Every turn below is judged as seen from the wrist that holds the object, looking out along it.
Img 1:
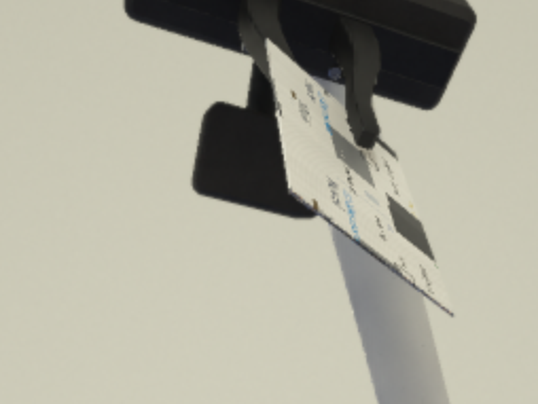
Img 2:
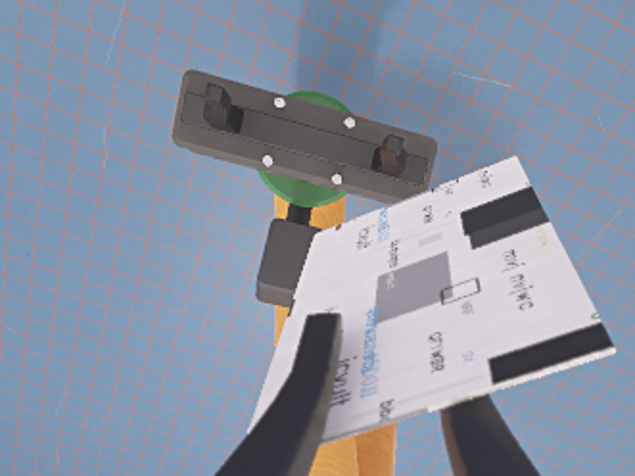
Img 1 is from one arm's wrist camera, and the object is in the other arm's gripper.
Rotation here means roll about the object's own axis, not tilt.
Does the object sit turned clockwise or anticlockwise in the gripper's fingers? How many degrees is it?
Anticlockwise, 22.0°
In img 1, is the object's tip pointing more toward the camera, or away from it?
Toward
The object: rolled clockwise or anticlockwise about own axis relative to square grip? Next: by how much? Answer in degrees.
Anticlockwise, 22.0°
